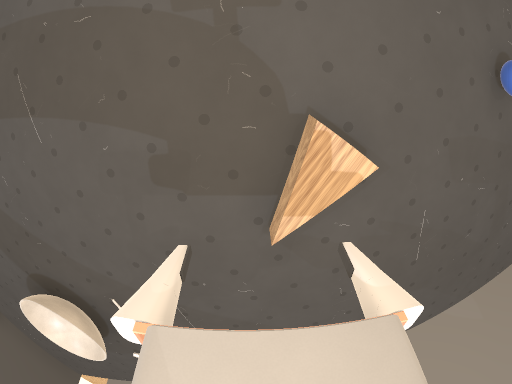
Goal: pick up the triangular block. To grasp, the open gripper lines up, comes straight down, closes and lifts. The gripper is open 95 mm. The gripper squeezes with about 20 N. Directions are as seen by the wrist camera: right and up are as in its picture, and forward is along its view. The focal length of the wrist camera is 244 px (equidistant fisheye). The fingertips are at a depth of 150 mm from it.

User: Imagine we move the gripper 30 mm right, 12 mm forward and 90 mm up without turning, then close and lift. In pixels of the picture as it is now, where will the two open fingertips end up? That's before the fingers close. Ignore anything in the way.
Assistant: [240, 113] and [368, 118]

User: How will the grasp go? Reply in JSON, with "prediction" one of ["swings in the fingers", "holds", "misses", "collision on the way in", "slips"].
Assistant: {"prediction": "slips"}

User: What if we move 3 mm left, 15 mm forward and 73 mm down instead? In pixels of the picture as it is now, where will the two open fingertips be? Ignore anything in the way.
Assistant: [199, 332] and [321, 329]

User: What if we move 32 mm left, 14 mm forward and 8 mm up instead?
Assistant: [153, 230] and [288, 231]

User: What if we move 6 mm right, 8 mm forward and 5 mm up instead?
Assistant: [202, 239] and [342, 236]

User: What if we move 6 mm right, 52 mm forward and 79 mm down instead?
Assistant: [217, 317] and [320, 314]
